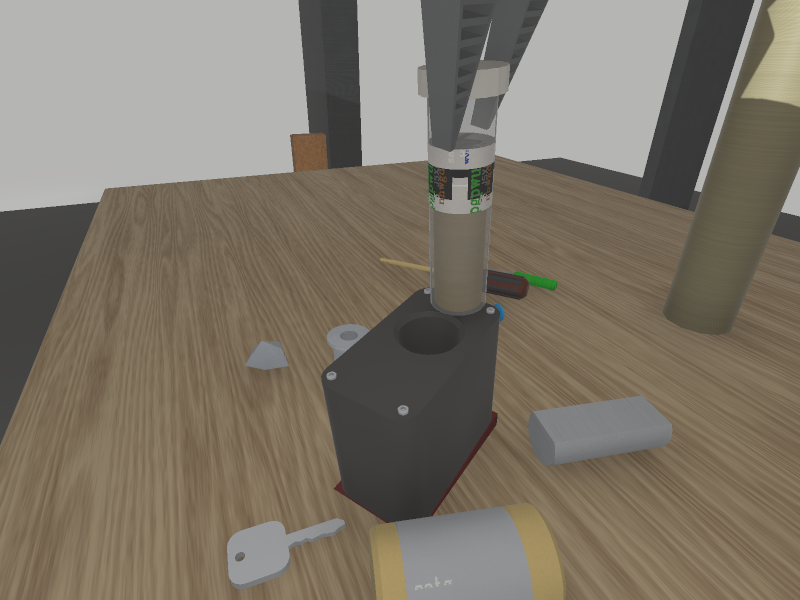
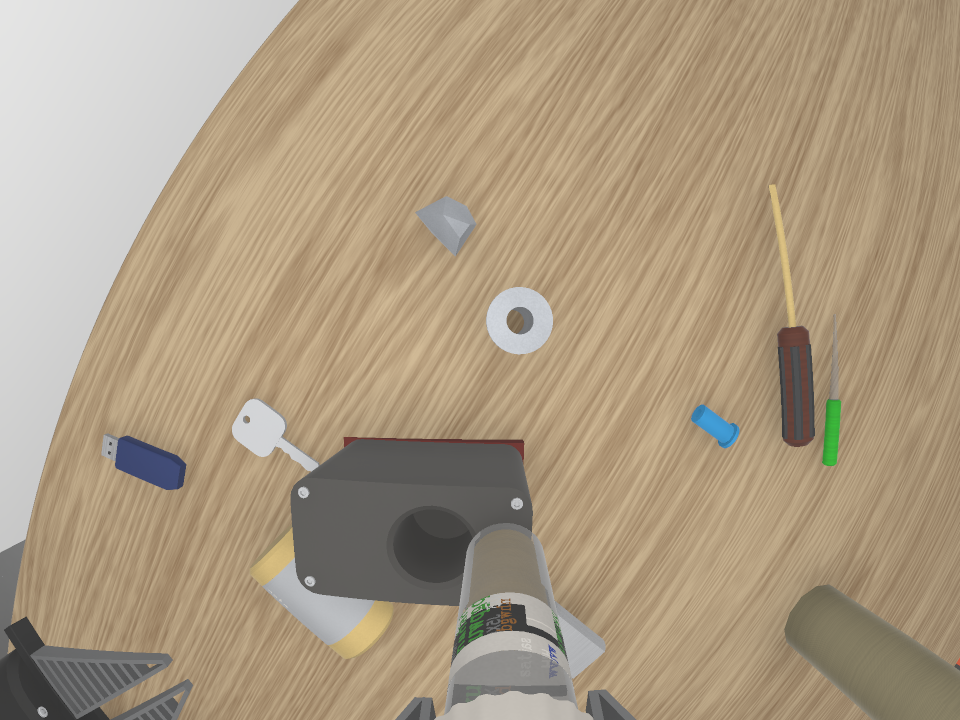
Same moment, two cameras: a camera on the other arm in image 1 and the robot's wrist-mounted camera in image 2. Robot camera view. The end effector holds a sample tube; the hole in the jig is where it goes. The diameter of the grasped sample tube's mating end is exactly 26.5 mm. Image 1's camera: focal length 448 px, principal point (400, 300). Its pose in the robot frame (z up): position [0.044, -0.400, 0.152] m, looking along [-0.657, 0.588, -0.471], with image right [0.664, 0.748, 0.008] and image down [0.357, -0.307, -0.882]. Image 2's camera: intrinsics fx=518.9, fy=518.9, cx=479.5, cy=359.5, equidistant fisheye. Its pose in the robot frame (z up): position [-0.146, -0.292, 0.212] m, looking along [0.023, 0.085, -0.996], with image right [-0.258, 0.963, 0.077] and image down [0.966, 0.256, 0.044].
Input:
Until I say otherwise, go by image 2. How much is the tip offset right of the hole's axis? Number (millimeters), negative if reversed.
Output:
25

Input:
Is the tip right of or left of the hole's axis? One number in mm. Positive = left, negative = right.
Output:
-25
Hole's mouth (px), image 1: (429, 331)
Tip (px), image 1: (457, 301)
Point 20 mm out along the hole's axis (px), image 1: (428, 294)
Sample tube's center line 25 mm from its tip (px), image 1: (458, 255)
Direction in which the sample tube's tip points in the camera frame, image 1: [0.05, 0.84, 0.55]
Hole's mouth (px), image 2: (432, 549)
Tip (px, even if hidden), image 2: (505, 557)
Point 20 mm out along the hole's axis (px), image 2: (425, 574)
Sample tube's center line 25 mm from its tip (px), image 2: (506, 591)
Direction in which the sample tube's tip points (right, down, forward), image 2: [0.03, -0.04, 1.00]
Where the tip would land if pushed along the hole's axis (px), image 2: (505, 555)
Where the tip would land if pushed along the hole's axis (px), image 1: (457, 305)
